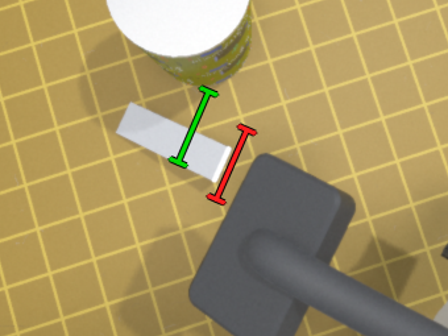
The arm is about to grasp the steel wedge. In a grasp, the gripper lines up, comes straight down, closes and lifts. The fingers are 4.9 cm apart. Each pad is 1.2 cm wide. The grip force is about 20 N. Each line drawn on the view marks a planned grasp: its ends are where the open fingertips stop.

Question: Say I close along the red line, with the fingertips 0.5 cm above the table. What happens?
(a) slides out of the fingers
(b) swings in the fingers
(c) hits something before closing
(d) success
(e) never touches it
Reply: d
